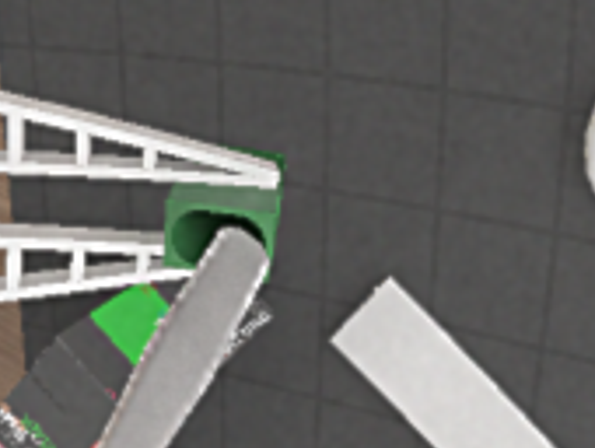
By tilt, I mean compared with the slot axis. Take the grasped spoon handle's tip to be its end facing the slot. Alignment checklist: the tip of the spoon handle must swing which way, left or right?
left
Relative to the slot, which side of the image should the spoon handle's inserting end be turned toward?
Left
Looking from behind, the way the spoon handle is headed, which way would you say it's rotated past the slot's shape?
Clockwise.
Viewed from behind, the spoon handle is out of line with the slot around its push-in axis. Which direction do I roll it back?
Counterclockwise
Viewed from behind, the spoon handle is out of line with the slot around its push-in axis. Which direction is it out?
Clockwise
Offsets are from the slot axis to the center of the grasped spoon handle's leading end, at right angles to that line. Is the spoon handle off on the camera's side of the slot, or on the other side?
the camera's side
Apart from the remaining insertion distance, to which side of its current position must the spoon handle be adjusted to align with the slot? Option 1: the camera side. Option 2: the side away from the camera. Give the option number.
2
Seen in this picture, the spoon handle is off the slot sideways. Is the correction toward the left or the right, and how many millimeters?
Toward the left, 5.4 mm
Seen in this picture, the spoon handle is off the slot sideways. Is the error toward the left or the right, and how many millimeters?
Toward the right, 5.4 mm
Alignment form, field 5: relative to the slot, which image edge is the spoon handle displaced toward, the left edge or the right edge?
Right edge
